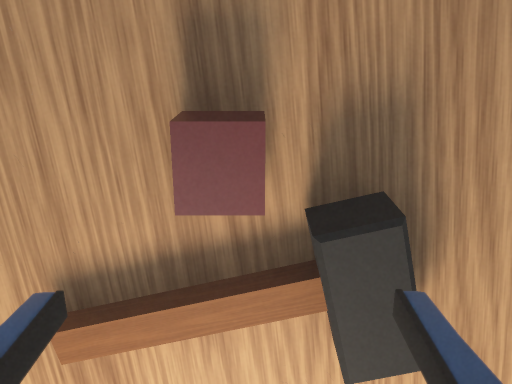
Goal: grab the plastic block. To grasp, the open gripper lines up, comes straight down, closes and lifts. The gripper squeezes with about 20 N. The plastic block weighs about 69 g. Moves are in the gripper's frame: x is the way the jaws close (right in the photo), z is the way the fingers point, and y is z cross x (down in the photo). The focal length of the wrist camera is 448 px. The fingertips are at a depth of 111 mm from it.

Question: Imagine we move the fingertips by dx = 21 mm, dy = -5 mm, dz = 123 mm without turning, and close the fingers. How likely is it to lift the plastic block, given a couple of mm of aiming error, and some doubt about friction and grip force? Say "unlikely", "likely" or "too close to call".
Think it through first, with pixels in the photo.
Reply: Open fingertips: (205, 162) and (366, 162)
Their height above the table: 25 mm
Way in: a finger hits the plastic block at (202, 176).
Answer: unlikely

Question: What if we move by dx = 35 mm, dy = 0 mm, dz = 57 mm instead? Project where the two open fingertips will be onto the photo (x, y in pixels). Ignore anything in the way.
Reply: (224, 218) and (444, 217)

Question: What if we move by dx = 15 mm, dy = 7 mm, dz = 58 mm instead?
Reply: (172, 236) and (387, 235)

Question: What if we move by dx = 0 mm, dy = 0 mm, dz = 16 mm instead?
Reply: (89, 272) and (376, 271)

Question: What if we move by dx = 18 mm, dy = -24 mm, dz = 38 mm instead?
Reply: (162, 170) and (421, 168)

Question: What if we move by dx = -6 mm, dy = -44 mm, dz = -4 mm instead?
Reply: (0, 128) and (389, 126)
